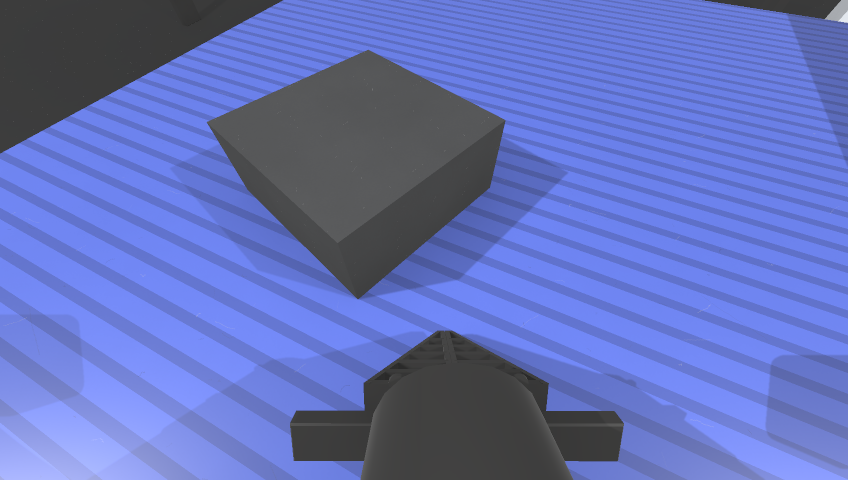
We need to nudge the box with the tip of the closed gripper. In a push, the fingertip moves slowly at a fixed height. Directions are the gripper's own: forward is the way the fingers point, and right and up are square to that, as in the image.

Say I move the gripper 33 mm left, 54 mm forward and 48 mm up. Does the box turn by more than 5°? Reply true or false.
false

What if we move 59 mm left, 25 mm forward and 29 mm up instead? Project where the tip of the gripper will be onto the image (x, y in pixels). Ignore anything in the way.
(326, 265)
